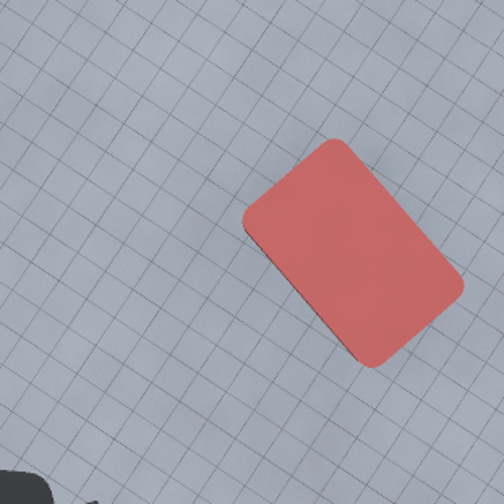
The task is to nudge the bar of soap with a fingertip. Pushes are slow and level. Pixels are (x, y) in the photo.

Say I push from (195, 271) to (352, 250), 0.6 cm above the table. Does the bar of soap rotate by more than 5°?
Yes.
